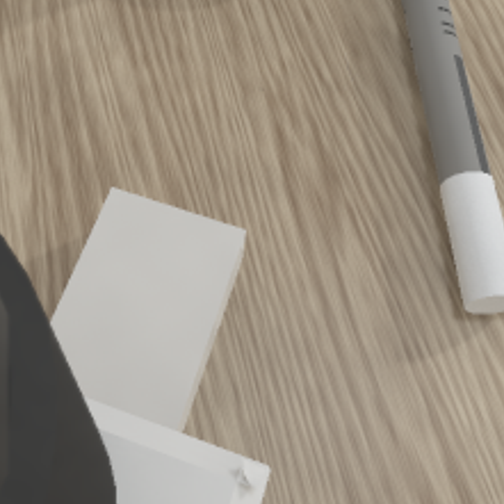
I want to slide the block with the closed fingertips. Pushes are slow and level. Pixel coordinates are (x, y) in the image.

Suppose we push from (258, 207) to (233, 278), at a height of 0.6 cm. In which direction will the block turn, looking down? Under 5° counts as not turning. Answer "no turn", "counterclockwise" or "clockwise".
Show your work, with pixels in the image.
In the image, it goes mostly down.
The center of mass is at (139, 323). Projected to the push's height, it's at (140, 329).
The push's line passes right of the center of mass.
Pushing down, right of the center of mass, turns it clockwise.
Answer: clockwise
